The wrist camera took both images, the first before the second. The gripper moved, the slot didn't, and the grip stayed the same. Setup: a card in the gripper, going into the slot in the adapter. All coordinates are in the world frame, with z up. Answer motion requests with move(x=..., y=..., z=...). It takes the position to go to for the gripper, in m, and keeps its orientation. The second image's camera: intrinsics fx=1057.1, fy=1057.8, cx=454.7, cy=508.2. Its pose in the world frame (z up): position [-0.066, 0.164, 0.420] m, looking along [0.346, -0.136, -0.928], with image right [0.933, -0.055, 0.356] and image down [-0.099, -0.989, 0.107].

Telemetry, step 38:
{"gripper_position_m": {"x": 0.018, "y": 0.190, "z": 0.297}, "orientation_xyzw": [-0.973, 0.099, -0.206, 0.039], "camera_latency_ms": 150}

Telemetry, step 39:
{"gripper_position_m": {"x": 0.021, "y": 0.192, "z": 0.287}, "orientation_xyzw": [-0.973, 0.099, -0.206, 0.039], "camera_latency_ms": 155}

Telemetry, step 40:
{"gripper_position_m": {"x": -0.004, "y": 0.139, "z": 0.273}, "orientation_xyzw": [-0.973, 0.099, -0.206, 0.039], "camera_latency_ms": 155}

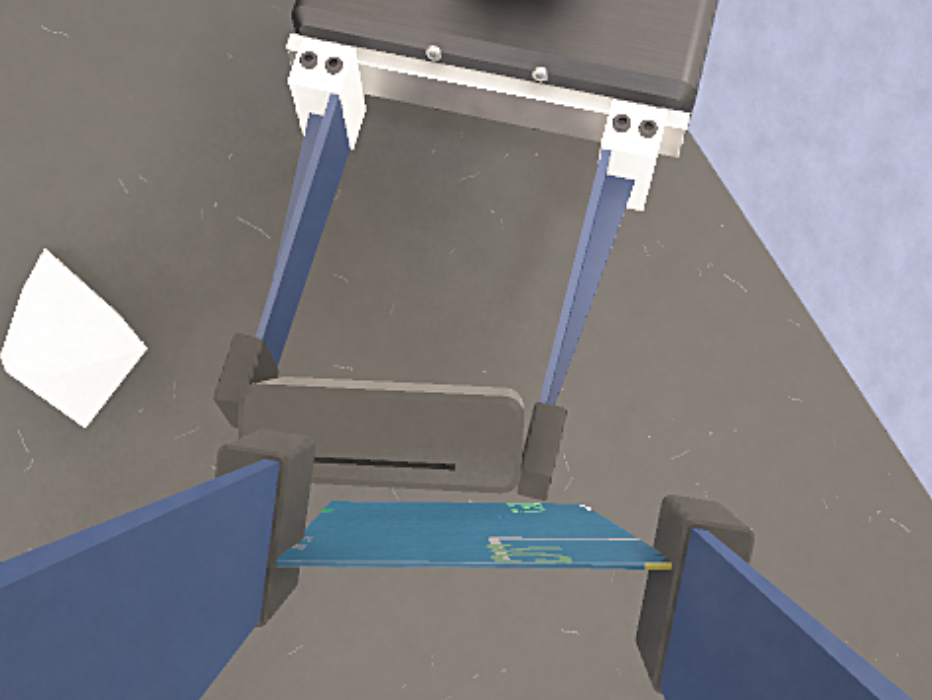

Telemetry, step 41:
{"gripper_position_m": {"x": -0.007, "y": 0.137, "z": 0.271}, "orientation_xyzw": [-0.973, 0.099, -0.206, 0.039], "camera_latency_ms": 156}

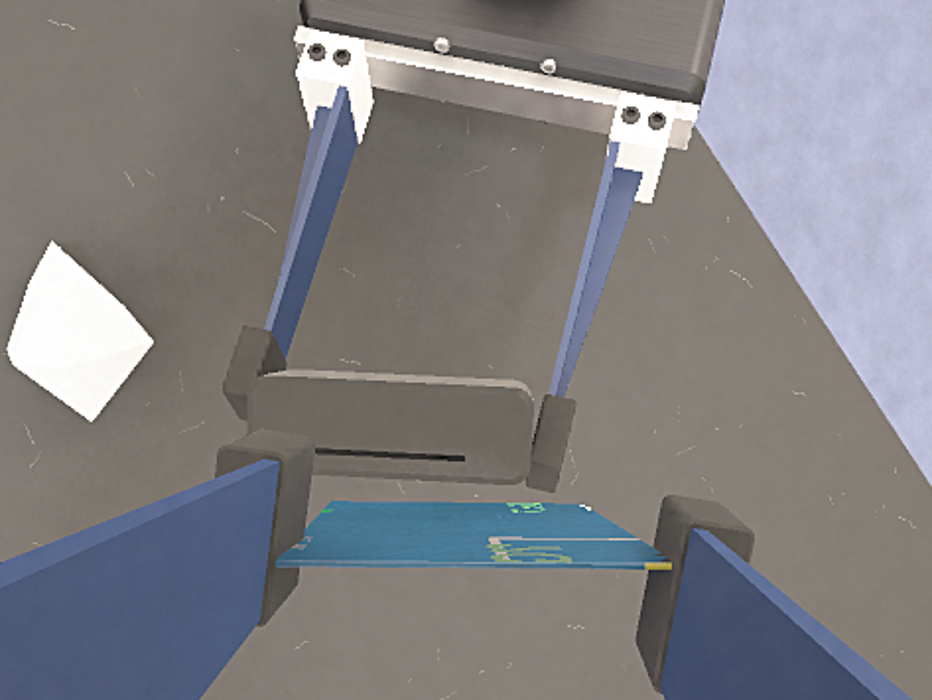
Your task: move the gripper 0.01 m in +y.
move(x=-0.007, y=0.147, z=0.271)
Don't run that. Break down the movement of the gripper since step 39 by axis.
{"x": -0.028, "y": -0.055, "z": -0.016}
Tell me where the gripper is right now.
{"x": -0.007, "y": 0.137, "z": 0.271}
